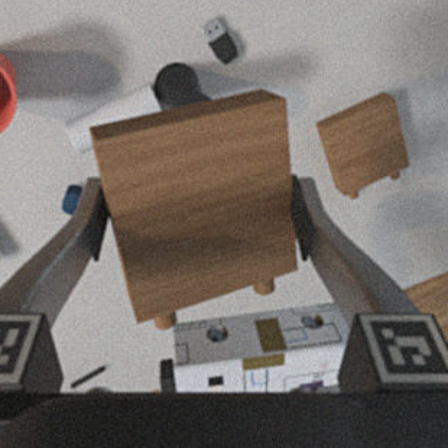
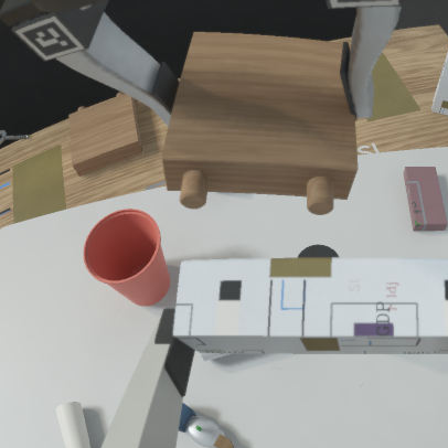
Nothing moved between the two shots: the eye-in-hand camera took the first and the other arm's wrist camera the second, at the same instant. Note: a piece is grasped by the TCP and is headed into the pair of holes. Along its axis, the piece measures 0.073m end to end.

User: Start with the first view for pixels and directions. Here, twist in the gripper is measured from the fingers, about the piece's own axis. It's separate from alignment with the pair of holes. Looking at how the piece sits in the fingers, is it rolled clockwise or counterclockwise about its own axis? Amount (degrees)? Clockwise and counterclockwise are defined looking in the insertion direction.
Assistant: Counterclockwise, 19°

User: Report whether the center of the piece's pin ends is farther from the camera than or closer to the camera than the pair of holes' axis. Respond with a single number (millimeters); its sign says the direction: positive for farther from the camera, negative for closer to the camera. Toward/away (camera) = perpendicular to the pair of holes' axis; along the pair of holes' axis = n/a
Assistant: -8

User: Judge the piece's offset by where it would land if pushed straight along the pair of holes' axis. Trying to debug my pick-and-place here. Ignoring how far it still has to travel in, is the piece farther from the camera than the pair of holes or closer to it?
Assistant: Closer
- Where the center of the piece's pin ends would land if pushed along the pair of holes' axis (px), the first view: (219, 344)
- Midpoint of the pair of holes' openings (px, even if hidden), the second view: (320, 274)

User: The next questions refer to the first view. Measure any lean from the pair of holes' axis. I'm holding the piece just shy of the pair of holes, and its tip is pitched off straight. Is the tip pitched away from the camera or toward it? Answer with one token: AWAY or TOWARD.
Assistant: TOWARD
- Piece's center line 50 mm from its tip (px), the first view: (197, 181)
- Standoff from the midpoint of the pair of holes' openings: 20 mm
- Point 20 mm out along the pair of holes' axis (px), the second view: (322, 212)
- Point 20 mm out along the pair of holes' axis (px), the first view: (265, 289)
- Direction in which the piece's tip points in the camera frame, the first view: [0.13, 0.92, 0.37]

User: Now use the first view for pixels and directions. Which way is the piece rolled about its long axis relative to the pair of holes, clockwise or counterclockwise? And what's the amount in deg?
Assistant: Counterclockwise, 13°

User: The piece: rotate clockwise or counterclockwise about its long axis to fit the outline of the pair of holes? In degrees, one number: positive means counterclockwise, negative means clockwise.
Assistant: -13
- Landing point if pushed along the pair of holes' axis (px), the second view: (250, 268)
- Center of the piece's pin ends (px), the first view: (216, 305)

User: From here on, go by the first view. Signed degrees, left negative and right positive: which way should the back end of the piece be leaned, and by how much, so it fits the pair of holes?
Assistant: +4°
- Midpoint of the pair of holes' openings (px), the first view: (265, 327)
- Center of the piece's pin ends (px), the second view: (256, 205)

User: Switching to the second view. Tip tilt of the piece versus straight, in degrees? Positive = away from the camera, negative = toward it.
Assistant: -7°
